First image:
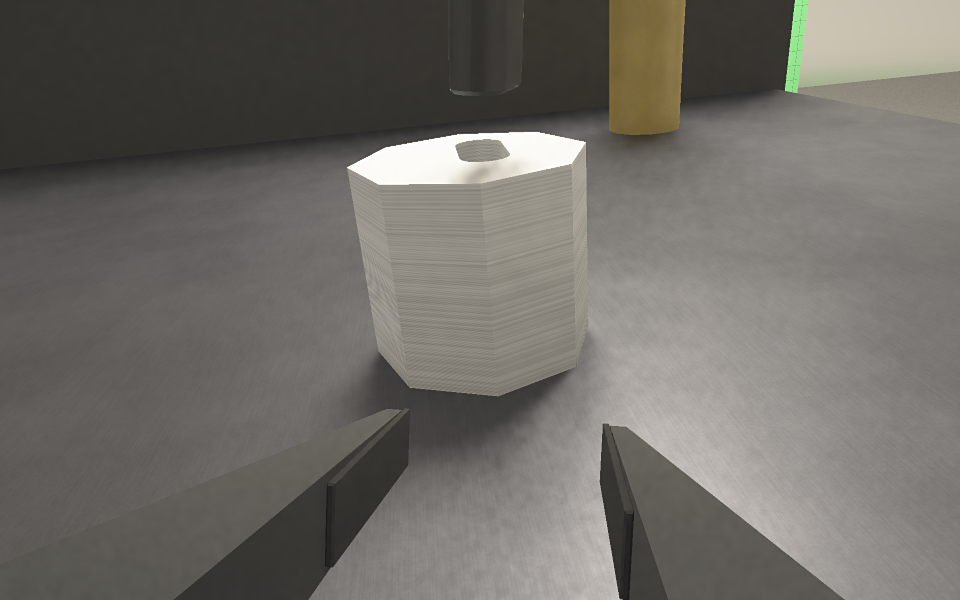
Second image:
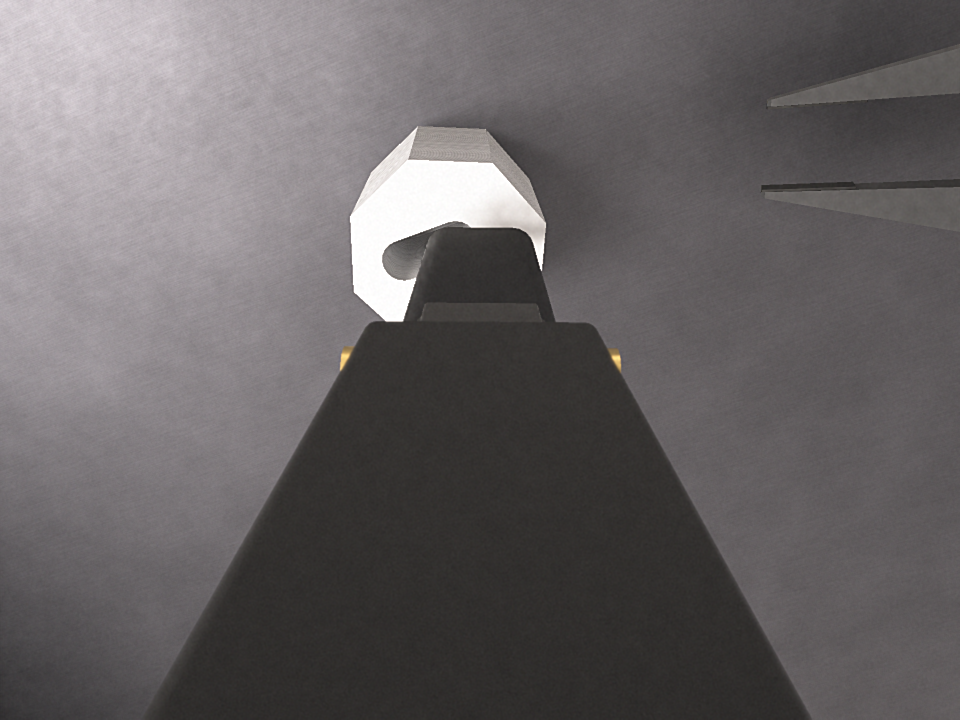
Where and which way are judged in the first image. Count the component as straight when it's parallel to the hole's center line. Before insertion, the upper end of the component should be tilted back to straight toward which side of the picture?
Left

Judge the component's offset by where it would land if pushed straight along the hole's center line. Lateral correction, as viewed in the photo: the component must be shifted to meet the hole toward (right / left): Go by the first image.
Left

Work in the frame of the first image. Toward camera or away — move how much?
20.3 mm away from the camera.

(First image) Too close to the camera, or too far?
Too close.
